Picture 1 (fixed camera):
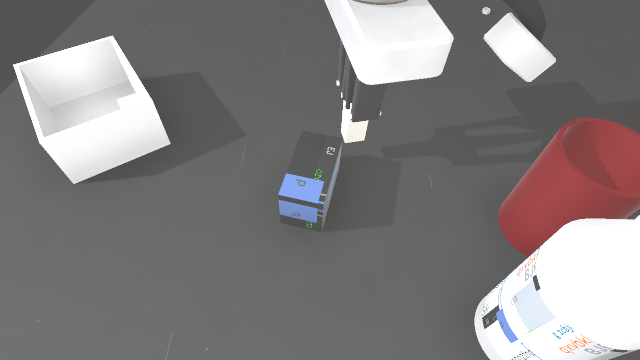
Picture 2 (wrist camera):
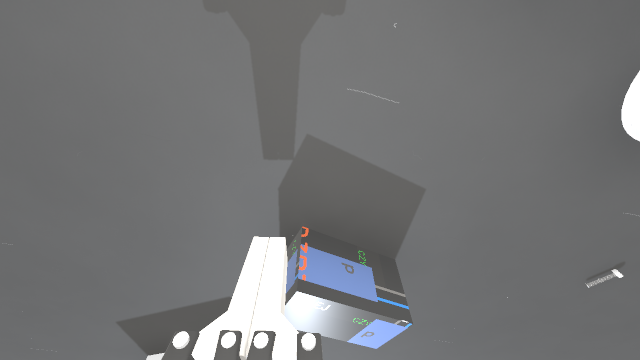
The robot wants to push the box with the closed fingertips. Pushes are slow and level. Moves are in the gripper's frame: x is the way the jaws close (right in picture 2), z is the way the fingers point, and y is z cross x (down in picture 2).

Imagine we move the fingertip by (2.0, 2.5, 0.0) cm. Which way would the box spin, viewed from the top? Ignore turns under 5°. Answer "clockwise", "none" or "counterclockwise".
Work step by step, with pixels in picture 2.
The push goes from (271, 249) to (312, 280).
In picture 2, it goes mostly right.
The center of mass is at (339, 288). Projected to the push's height, it's at (340, 300).
The push's line passes through the center of mass.
Pushing right, through the center of mass, slides it with almost no turn.
Answer: none

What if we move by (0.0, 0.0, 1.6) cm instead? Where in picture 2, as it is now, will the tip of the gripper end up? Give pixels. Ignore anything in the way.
(275, 225)

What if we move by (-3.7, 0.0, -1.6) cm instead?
(179, 278)
